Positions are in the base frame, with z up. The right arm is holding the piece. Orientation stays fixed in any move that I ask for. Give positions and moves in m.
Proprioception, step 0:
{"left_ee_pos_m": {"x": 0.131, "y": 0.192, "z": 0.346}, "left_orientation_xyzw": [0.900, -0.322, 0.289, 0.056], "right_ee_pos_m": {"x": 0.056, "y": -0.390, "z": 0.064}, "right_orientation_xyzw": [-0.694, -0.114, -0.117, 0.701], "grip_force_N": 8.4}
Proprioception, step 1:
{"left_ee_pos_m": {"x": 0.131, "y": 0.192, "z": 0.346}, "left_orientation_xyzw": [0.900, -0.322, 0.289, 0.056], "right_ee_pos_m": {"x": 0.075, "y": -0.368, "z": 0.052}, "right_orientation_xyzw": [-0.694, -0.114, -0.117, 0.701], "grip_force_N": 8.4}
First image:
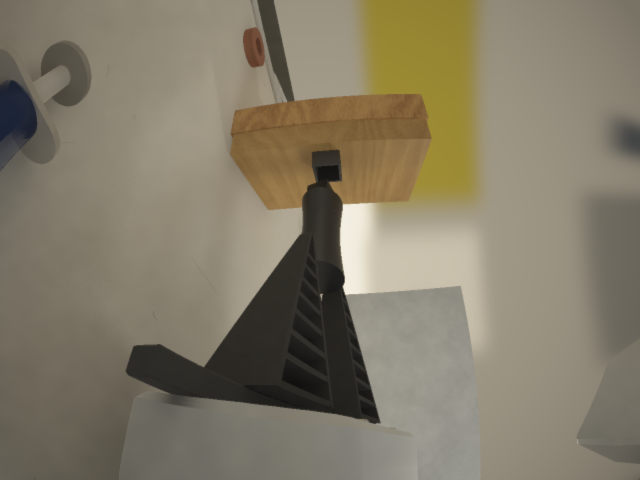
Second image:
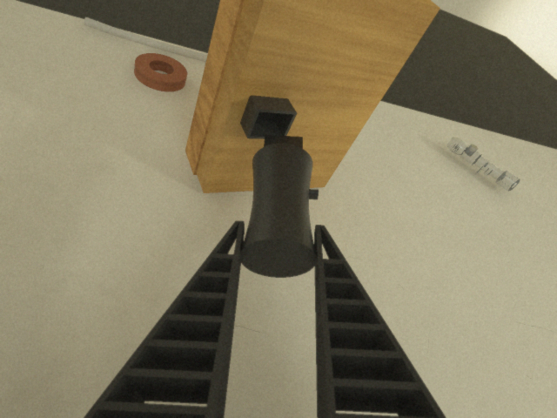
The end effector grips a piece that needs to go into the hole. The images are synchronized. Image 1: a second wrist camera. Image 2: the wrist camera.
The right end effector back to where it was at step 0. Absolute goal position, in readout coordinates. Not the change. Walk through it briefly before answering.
Now at {"x": 0.075, "y": -0.368, "z": 0.052}
Move by {"x": -0.019, "y": -0.022, "z": 0.012}
x: 0.075 - 0.019 = 0.056
y: -0.368 - 0.022 = -0.390
z: 0.052 + 0.012 = 0.064
Final answer: {"x": 0.056, "y": -0.390, "z": 0.064}
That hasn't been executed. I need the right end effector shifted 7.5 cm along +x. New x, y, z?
{"x": 0.150, "y": -0.368, "z": 0.052}
